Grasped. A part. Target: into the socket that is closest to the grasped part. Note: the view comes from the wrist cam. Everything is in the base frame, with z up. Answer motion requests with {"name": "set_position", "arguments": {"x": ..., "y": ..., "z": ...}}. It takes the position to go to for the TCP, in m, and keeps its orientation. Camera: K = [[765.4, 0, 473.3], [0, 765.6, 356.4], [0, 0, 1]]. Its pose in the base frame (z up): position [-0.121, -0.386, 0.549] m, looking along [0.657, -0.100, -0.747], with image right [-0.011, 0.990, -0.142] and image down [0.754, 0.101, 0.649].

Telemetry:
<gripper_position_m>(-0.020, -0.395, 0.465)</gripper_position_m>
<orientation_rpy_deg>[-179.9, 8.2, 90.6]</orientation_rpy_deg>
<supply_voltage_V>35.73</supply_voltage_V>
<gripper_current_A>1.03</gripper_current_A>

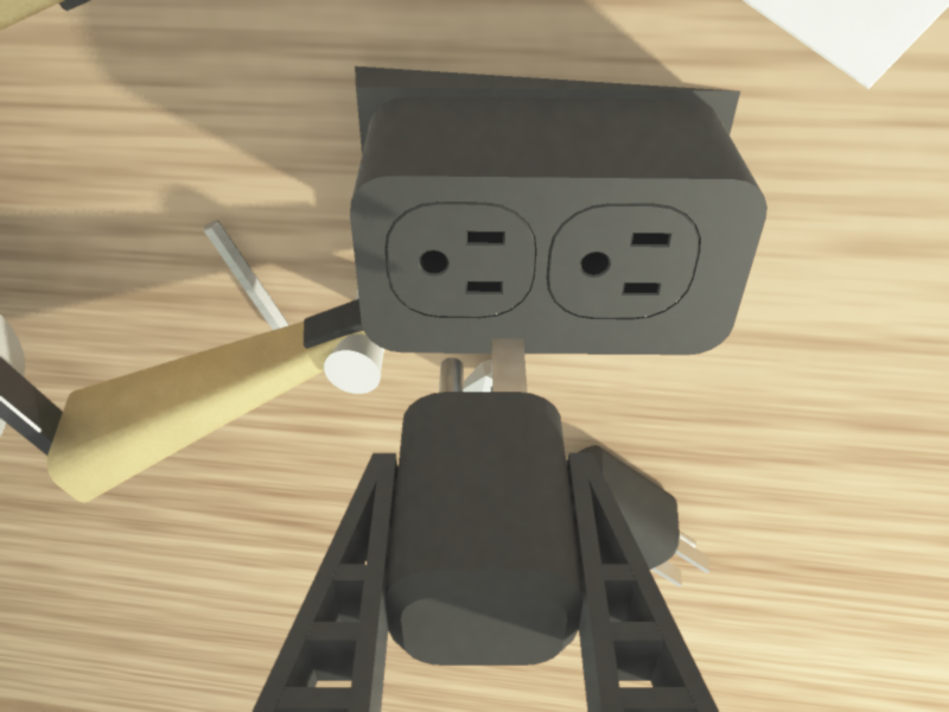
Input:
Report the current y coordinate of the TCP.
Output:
-0.395

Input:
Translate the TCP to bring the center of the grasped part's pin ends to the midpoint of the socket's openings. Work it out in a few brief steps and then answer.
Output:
Now at (-0.020, -0.395, 0.465)
Move by (-0.010, -0.007, -0.021)
x: -0.020 - 0.010 = -0.030
y: -0.395 - 0.007 = -0.402
z: 0.465 - 0.021 = 0.444
Answer: {"name": "set_position", "arguments": {"x": -0.030, "y": -0.402, "z": 0.444}}
